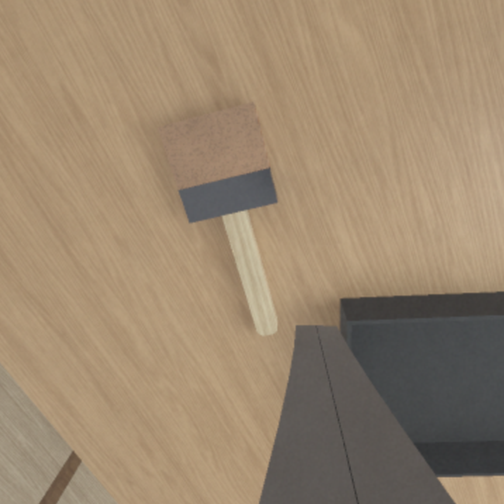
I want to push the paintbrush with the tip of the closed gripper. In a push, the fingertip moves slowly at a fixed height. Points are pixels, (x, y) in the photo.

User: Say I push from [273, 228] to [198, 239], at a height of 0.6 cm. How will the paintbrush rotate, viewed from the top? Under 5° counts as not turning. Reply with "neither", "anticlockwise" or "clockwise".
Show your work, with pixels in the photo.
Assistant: In the photo, it goes mostly left.
The center of mass is at [232, 204].
The push's line passes below the center of mass.
Pushing left, below the center of mass, turns it clockwise.
Answer: clockwise
